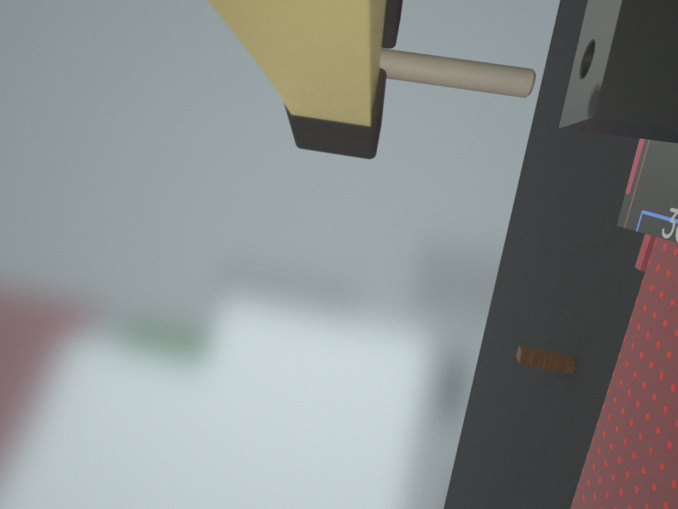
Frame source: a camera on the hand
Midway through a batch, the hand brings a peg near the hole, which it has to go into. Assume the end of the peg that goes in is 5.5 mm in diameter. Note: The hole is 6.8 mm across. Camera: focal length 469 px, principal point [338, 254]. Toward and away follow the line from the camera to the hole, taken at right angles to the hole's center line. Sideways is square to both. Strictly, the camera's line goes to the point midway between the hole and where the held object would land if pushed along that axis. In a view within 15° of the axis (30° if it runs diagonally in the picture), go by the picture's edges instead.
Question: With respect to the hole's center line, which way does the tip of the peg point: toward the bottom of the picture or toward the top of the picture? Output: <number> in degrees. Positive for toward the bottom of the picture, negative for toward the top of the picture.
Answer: 1
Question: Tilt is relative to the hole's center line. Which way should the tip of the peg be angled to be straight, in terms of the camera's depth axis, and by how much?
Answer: Toward the camera, 4°
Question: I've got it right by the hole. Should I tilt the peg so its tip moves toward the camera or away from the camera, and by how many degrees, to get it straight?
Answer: Tip toward the camera, 4°
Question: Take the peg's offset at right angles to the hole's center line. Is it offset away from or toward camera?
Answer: Toward
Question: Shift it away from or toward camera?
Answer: Away
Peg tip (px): [531, 84]
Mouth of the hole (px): [587, 59]
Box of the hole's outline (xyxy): [580, 40, 594, 78]
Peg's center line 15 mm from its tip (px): [456, 73]
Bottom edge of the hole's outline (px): [581, 78]
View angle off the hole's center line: 76 degrees
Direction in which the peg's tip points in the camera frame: [0.98, 0.17, -0.08]
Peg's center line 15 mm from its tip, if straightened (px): [455, 75]
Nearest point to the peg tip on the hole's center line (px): [537, 54]
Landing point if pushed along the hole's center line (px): [581, 89]
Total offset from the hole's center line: 0.0059 m
